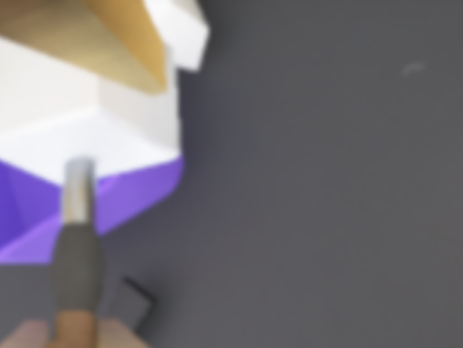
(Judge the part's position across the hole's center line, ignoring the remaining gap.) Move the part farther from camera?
Yes

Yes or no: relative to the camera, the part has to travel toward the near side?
No

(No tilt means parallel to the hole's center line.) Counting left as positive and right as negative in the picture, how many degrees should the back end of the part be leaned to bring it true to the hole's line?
-2°

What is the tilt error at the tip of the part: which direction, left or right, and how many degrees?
Right, 2°

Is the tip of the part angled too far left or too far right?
Too far right

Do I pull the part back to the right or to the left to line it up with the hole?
right
